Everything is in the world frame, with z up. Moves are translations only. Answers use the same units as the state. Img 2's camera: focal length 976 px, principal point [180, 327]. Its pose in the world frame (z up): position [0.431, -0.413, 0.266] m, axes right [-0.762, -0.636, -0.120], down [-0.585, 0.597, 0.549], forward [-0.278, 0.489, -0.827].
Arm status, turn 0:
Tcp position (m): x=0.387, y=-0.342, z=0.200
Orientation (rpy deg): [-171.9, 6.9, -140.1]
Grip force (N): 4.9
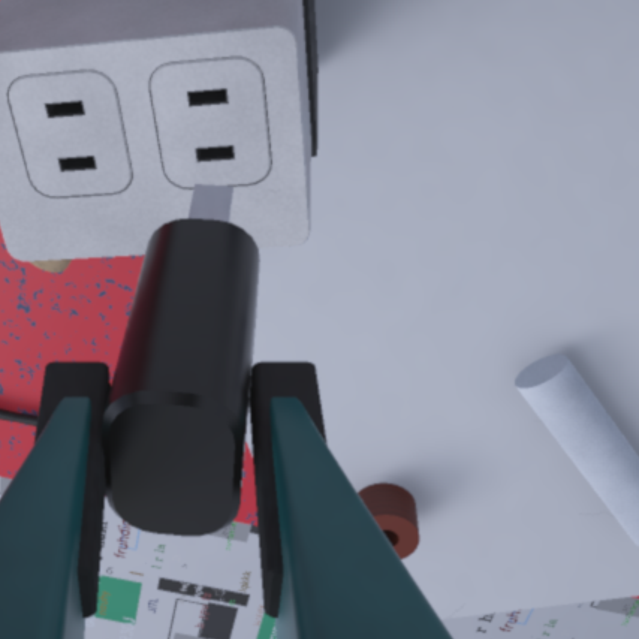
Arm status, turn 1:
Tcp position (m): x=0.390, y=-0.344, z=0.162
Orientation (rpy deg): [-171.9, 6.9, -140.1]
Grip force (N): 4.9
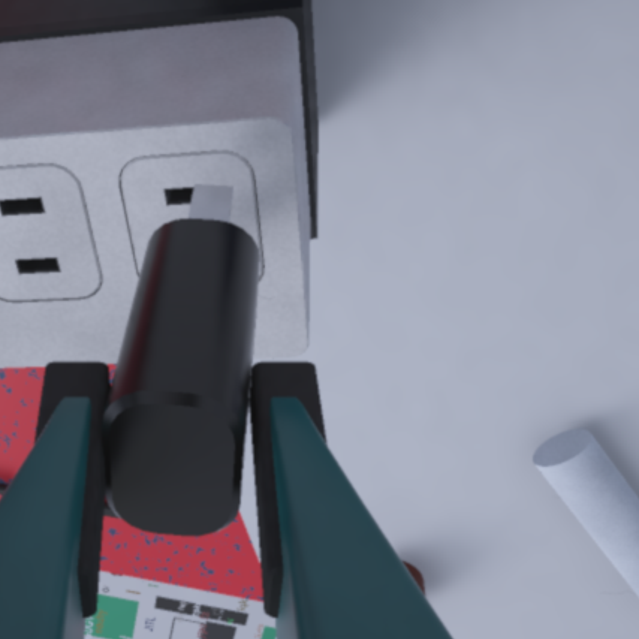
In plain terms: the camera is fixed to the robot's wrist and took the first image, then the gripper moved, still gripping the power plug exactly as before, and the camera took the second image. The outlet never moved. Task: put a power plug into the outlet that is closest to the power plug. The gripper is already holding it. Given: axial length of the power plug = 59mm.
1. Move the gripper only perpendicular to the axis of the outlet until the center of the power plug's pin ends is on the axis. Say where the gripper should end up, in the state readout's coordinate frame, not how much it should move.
x=0.390, y=-0.338, z=0.162

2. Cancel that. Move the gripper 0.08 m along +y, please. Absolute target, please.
x=0.390, y=-0.264, z=0.162
